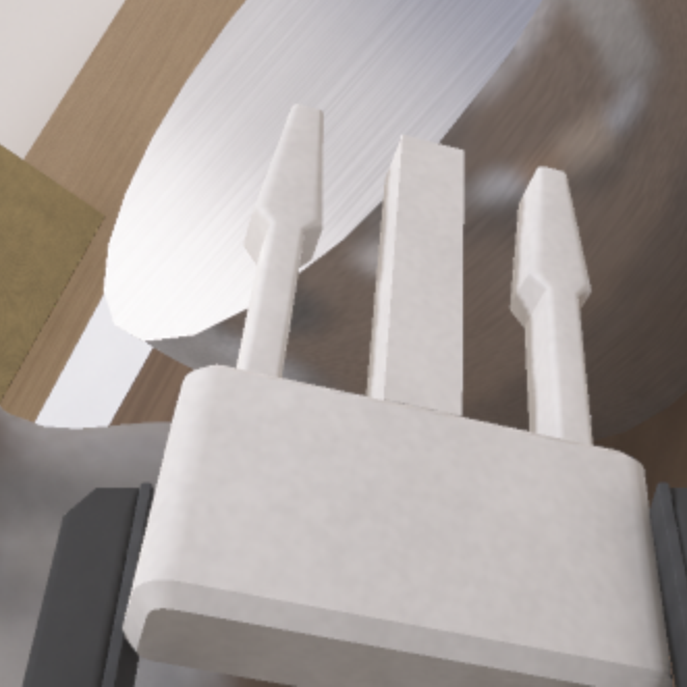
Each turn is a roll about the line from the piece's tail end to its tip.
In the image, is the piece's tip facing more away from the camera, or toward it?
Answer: Away
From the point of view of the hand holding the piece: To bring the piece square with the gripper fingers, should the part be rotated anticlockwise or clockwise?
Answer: Anticlockwise
